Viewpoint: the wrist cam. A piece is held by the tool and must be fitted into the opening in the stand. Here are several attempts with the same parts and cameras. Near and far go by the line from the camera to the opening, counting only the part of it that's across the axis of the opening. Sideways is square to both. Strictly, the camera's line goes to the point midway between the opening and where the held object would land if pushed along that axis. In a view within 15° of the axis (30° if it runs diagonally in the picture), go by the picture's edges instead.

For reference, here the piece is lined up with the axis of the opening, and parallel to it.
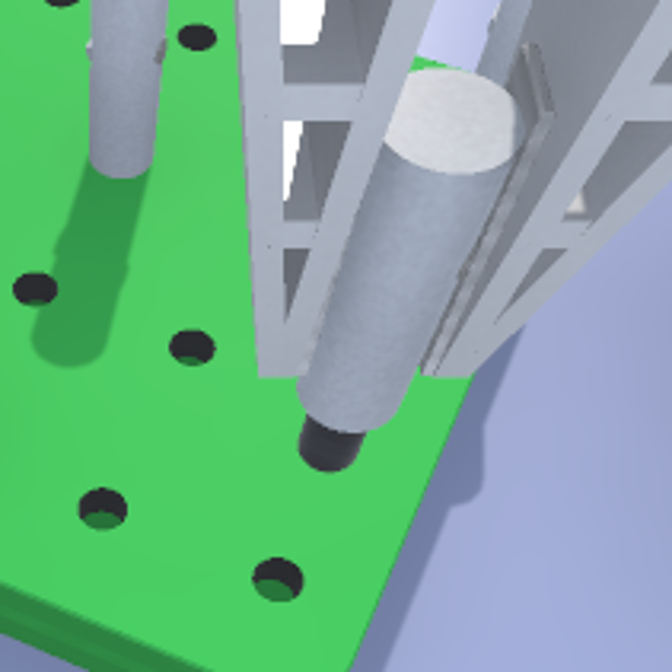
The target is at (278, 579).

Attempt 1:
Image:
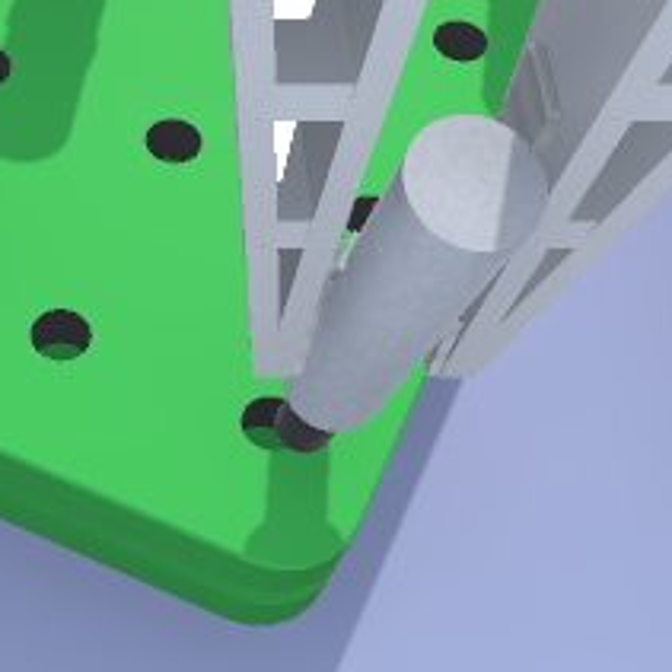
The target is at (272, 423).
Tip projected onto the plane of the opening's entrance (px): (301, 429)
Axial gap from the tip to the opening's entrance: 0.06 cm

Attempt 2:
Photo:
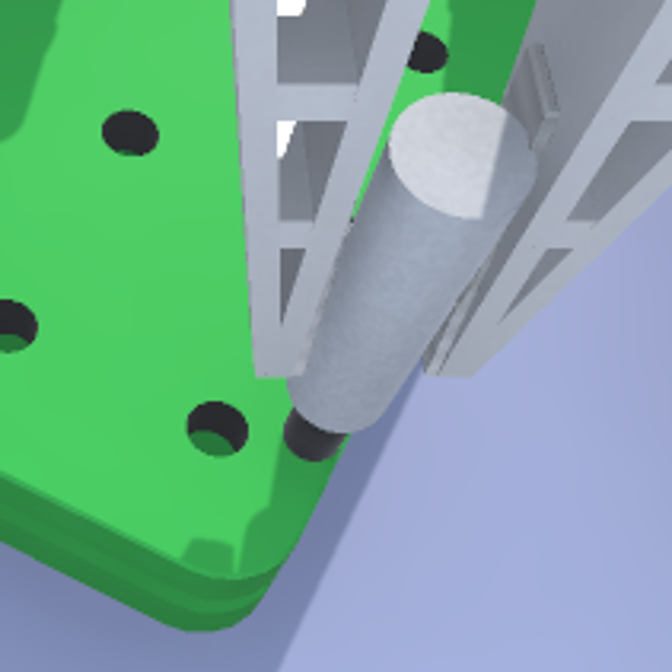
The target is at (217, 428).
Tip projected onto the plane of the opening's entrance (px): (310, 437)
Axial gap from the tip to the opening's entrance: 0.03 cm

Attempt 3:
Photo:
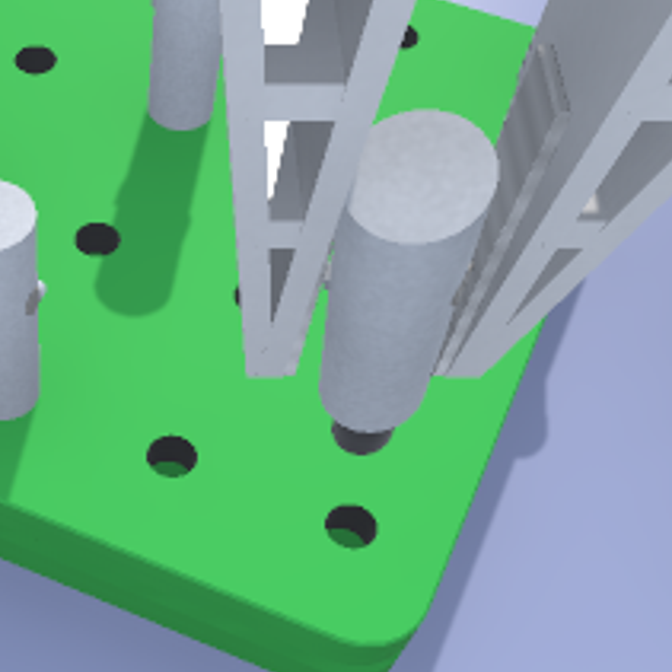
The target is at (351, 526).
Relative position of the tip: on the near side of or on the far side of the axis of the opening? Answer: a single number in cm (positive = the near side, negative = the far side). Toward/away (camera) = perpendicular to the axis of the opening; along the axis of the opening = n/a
0.51
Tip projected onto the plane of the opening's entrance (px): (313, 548)
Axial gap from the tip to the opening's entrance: 2.28 cm

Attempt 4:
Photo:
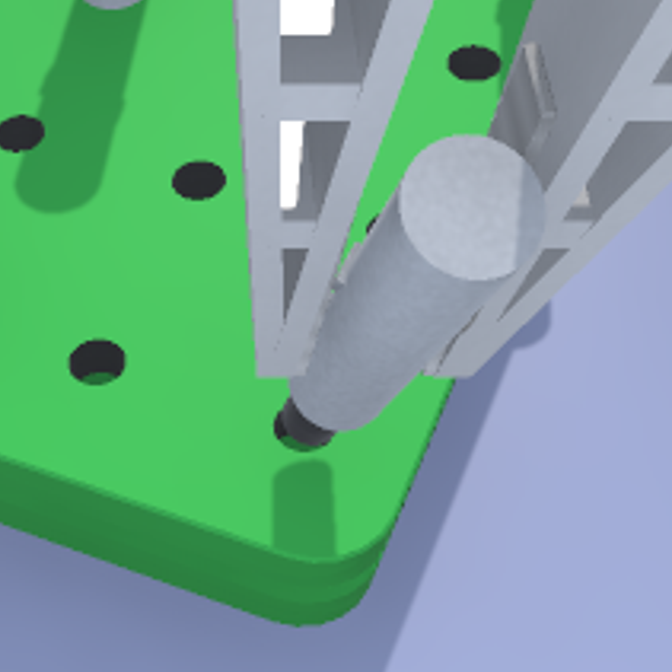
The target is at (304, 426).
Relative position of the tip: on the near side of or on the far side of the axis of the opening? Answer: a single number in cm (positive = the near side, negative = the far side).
0.15
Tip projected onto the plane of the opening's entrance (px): (306, 438)
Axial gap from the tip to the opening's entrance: 0.34 cm

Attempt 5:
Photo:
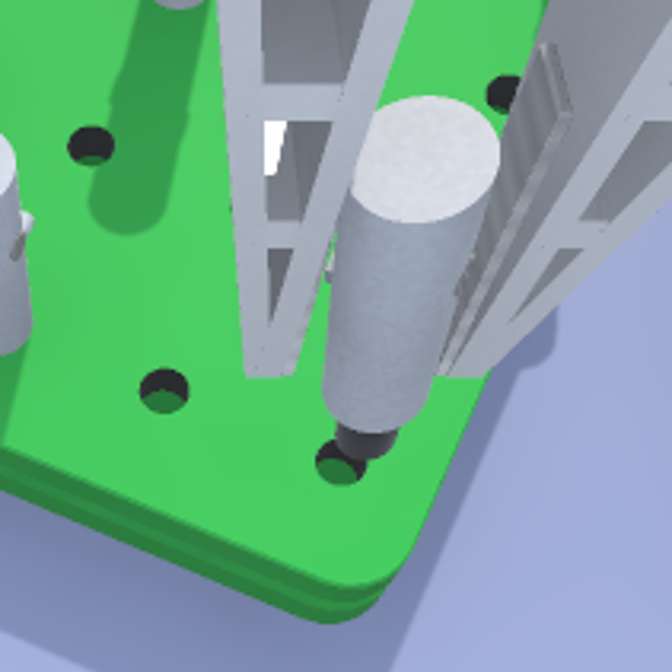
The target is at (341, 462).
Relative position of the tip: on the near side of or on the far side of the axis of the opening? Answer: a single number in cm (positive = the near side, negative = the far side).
0.93
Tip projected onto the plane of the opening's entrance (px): (321, 526)
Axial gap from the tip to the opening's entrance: 2.31 cm
